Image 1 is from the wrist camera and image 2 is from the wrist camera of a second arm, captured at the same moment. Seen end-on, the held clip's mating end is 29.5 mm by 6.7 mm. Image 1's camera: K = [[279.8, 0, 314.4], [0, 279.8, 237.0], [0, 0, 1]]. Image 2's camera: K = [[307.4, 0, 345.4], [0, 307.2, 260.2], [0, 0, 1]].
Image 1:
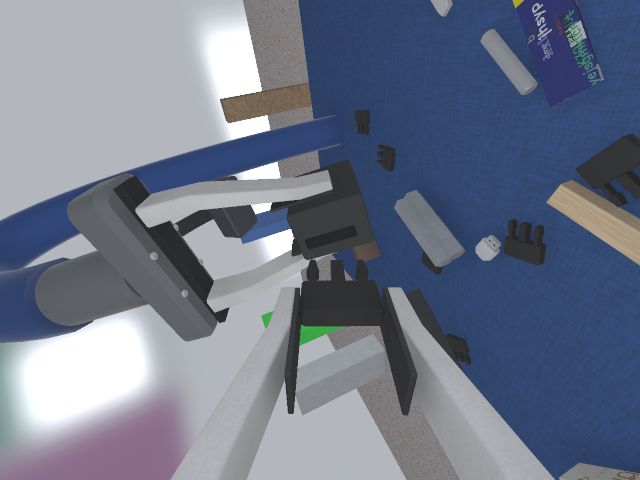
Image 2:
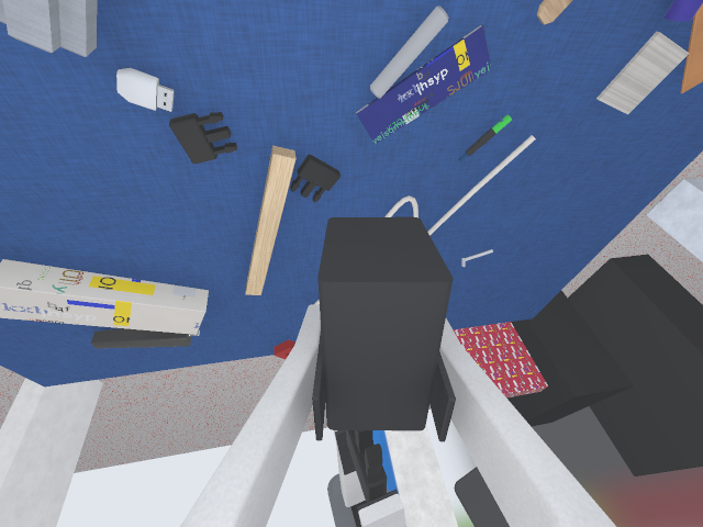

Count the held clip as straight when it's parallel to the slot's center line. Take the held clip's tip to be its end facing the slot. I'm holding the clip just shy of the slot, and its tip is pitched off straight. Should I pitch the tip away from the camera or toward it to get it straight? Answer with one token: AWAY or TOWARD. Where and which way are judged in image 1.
TOWARD
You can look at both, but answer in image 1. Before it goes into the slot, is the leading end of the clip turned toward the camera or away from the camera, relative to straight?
away
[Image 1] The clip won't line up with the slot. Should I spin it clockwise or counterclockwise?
Spin it 18° counterclockwise.
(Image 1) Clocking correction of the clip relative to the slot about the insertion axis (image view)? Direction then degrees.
CCW 18 deg
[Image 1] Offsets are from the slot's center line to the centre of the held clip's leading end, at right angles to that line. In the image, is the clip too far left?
No
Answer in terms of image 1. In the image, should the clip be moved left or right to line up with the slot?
Left
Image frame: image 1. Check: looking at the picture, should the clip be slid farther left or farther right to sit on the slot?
Farther left
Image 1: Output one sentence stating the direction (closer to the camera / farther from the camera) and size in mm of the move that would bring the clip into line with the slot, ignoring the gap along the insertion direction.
Move it 1.9 mm farther from the camera.
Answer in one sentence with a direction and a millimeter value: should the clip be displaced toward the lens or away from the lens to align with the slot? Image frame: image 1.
It should be displaced 1.9 mm away from the lens.
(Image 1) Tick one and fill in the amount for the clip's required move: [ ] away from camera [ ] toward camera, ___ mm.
Away from camera, 1.9 mm
